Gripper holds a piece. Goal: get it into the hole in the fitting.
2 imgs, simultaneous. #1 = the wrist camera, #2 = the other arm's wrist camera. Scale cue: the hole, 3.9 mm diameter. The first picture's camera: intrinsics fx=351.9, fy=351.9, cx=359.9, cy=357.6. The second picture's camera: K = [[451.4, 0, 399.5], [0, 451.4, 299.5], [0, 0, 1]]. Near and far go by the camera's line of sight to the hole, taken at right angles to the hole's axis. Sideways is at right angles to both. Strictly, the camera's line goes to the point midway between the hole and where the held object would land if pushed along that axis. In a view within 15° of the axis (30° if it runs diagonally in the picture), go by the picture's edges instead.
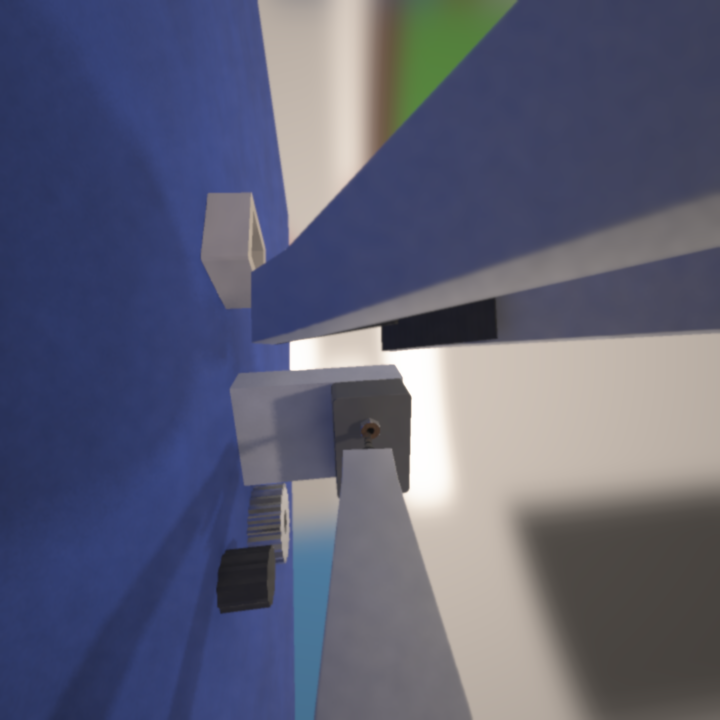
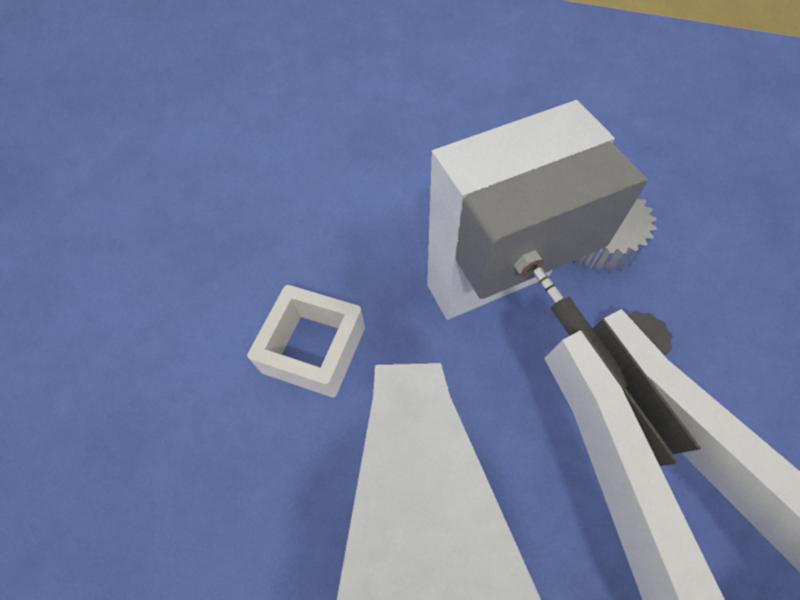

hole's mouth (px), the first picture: (370, 430)
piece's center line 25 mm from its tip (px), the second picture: (579, 330)
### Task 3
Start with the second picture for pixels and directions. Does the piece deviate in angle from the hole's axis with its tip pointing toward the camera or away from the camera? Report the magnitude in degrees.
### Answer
toward, 7 deg
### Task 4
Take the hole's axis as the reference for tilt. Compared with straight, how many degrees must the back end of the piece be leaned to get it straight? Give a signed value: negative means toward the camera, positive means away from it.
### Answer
-7°
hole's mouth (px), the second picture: (532, 268)
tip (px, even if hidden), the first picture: (367, 435)
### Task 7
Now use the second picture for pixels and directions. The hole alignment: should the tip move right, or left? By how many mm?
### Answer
left, 1.0 mm
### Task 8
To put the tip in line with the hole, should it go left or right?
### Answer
left
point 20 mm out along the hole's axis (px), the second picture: (566, 315)
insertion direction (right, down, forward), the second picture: [-0.41, -0.79, 0.46]
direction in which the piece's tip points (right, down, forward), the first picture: [-0.01, -0.36, 0.93]
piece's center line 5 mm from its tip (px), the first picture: (368, 441)
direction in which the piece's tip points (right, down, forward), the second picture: [-0.45, -0.82, 0.35]
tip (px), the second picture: (536, 268)
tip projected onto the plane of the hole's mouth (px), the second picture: (536, 268)
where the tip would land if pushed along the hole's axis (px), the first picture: (367, 434)
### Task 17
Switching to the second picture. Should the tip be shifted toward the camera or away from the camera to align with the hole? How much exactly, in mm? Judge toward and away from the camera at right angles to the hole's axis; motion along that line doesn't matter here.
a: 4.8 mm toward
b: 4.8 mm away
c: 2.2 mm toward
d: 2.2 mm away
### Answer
c
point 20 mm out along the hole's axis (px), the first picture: (377, 455)
